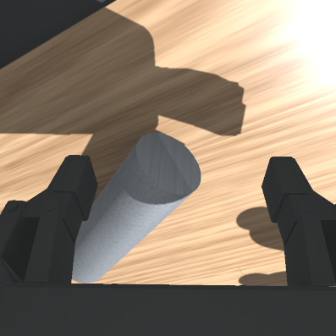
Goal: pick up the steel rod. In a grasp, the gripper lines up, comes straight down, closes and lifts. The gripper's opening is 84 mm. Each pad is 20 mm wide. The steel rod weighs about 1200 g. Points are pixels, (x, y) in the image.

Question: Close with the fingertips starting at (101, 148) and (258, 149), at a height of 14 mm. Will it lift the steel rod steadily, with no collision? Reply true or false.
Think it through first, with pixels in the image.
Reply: Way in: clear.
The fingers overlap it by 26 mm from their tips.
They meet a corner or a slope.
That's too steep for friction to hold.
Answer: false
